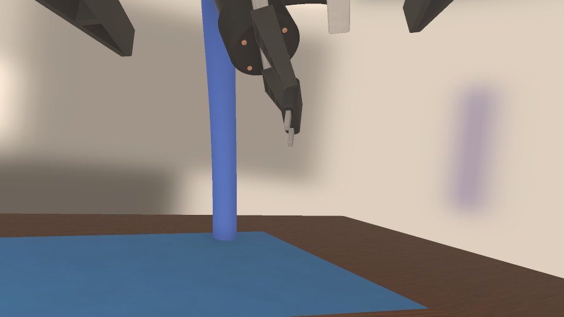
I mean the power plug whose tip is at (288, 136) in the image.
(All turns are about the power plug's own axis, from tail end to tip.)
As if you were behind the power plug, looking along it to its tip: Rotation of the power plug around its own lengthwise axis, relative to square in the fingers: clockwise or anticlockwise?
Clockwise
